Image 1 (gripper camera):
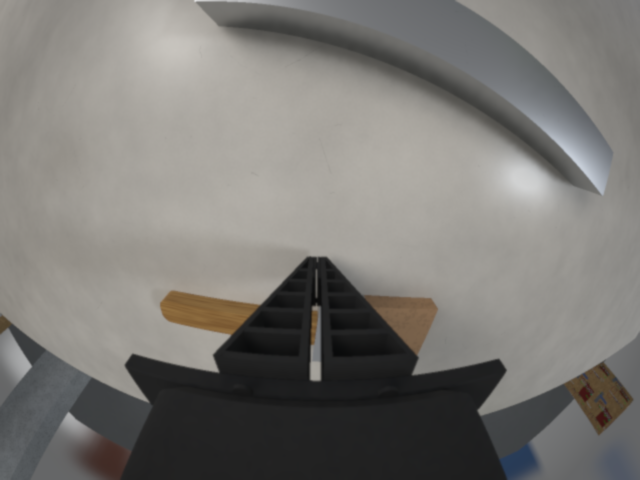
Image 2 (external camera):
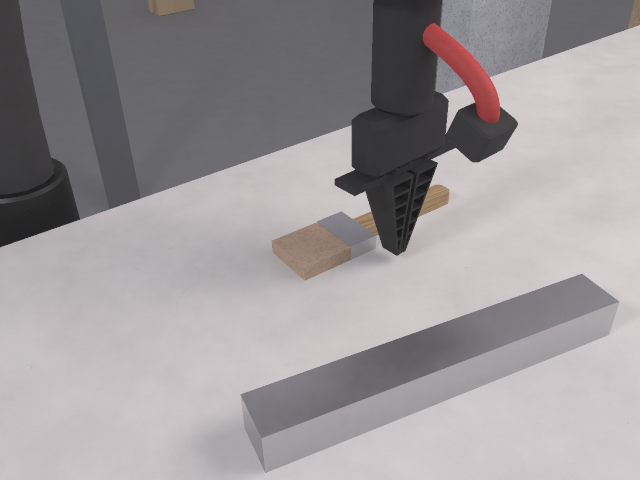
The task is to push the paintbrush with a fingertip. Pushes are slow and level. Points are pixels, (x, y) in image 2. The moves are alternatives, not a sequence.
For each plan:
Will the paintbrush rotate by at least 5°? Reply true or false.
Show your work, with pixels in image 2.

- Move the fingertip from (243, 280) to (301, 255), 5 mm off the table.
Center of mass: (356, 230)
The line of the push goes through the center of mass.
That leaves almost no lever to turn it.
Answer: false

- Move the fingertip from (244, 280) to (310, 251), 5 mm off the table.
Center of mass: (356, 230)
The line of the push goes through the center of mass.
That leaves almost no lever to turn it.
Answer: false

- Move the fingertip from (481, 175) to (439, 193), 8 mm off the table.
Center of mass: (356, 230)
The line of the push goes through the center of mass.
That leaves almost no lever to turn it.
Answer: false

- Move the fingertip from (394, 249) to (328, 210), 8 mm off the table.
Center of mass: (356, 230)
Looking along the push, its line passes 2 mm right of the center of mass.
That leaves almost no lever to turn it.
Answer: false
